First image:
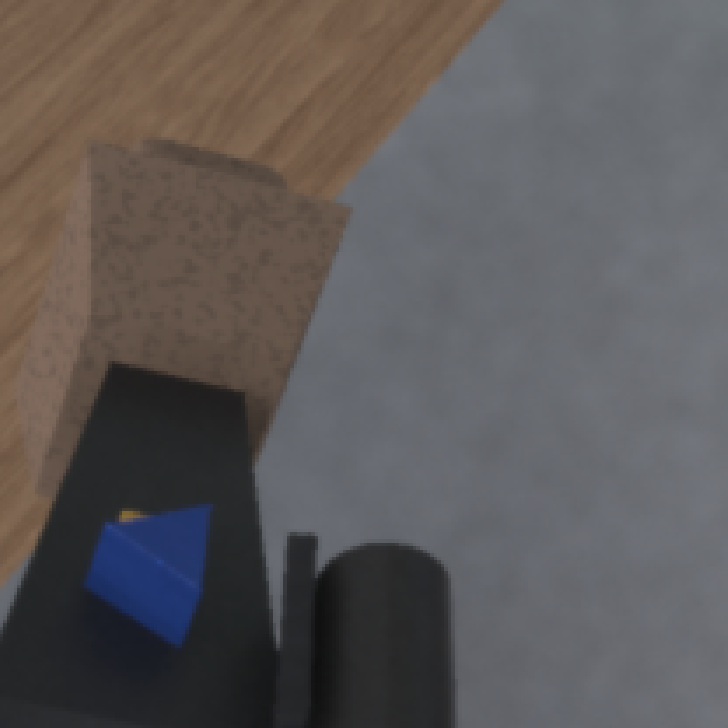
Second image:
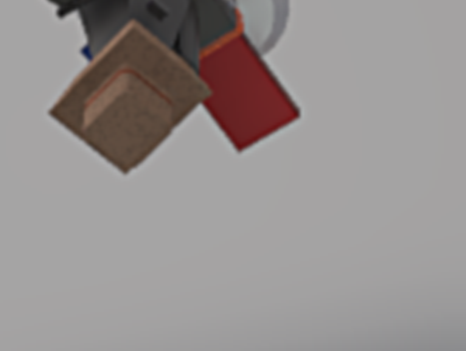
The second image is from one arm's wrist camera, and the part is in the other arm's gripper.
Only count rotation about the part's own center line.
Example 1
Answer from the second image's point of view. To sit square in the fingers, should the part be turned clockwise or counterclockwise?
Clockwise
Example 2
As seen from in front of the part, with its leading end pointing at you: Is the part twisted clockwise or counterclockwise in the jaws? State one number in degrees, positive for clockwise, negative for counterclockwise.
-13.1
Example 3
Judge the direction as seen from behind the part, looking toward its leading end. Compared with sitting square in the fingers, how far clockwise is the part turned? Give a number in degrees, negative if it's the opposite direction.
+13.1
